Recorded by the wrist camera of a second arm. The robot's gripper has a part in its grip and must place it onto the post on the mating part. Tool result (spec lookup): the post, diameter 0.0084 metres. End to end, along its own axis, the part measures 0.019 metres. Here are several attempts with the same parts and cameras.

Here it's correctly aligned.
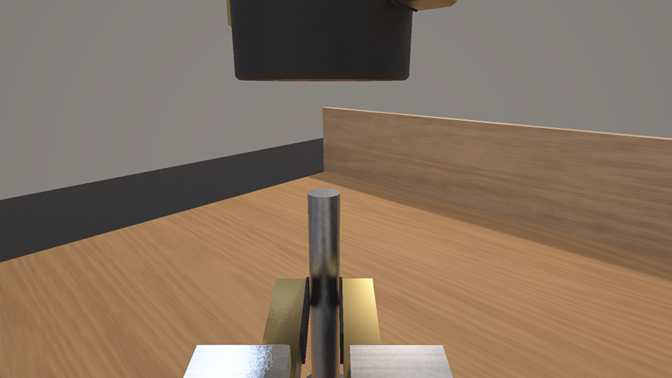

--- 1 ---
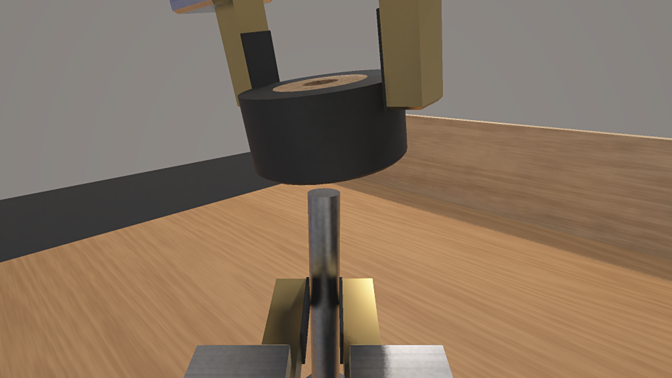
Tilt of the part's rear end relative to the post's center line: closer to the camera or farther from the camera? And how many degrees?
closer, 7°

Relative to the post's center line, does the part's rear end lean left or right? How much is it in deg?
left, 8°

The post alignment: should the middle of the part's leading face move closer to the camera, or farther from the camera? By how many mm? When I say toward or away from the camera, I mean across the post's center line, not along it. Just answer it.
closer, 5.1 mm

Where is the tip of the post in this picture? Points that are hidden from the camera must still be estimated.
[323, 192]

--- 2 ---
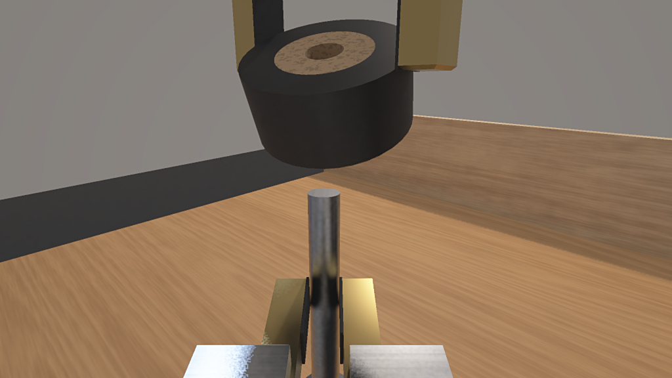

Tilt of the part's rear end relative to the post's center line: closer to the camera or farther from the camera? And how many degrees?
closer, 27°

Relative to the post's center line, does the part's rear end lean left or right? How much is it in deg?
left, 8°

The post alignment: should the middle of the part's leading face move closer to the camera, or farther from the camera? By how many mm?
closer, 7.3 mm

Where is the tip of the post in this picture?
[323, 192]

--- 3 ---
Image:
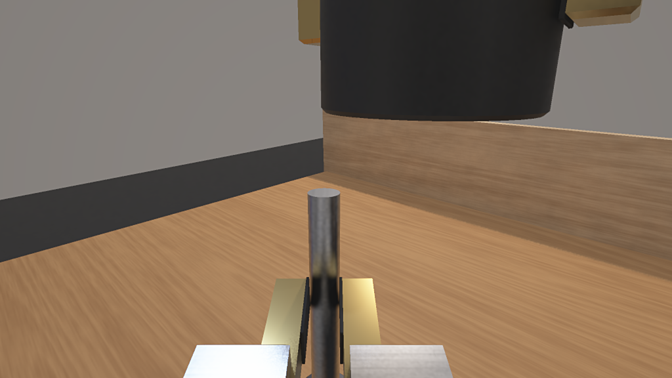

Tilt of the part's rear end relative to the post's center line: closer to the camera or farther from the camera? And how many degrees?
0°

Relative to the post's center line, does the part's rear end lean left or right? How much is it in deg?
0°

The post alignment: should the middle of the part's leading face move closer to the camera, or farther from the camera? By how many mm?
farther, 18.0 mm

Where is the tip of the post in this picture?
[323, 192]

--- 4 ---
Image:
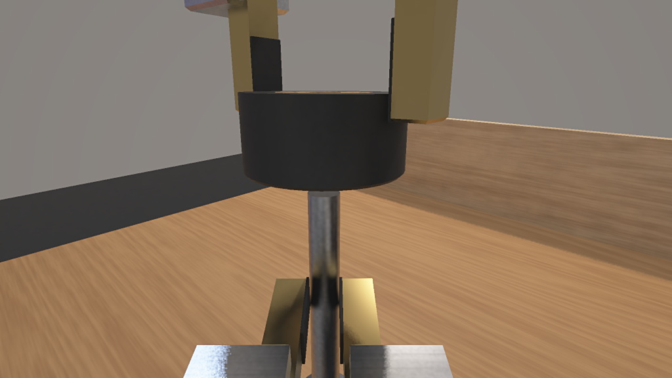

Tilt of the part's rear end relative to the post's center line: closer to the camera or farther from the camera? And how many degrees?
0°

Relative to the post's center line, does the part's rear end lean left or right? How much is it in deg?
0°

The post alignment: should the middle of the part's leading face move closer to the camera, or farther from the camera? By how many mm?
closer, 0.1 mm

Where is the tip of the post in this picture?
[323, 192]

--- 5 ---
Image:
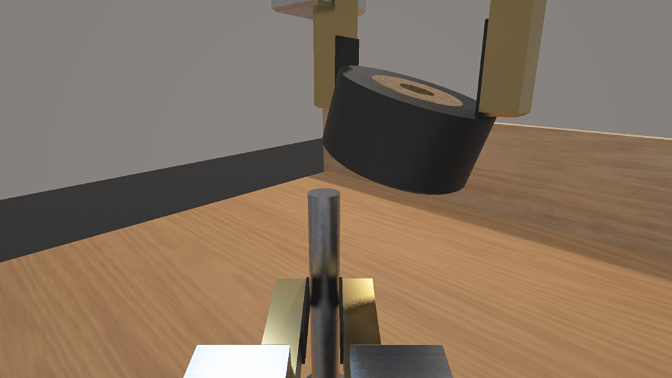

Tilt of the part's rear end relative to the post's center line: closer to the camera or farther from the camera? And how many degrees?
closer, 11°

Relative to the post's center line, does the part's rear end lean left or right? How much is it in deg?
right, 15°

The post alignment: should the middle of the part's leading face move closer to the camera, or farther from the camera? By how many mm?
closer, 9.1 mm

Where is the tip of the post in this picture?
[323, 192]

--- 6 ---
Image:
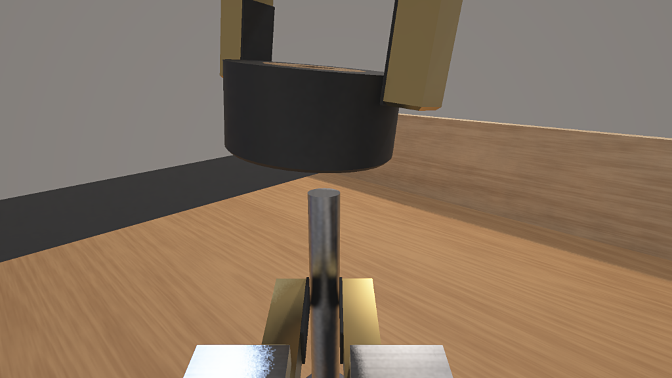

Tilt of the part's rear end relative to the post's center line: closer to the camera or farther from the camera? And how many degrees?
closer, 4°

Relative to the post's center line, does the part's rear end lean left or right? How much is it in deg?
right, 5°

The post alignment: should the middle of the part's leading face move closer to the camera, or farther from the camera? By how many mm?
farther, 1.3 mm

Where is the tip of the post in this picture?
[323, 192]

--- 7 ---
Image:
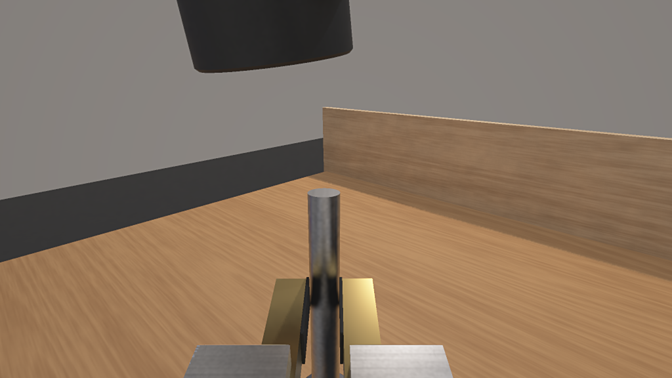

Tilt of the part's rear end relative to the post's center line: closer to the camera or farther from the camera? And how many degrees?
closer, 8°

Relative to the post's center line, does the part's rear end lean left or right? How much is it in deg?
left, 7°

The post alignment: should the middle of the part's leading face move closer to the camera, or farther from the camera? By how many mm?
closer, 10.6 mm

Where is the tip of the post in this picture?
[323, 192]
